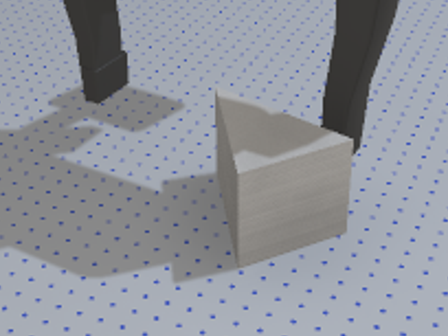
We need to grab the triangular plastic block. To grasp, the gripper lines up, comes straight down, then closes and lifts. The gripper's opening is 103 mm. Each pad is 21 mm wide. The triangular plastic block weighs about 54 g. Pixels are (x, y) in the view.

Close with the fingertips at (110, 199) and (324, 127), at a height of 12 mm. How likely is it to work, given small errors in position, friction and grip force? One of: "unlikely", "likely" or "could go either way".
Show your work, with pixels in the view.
Way in: clear.
The fingers overlap it by 29 mm from their tips.
Width at the pads: 15 mm
Once gripped, the pads press on it about 20° from head-on.
Weight: about 54 g
Center of mass: (266, 177), 30 mm horizontally from the middle of where it's gripped
The pads can hold that.
Answer: likely
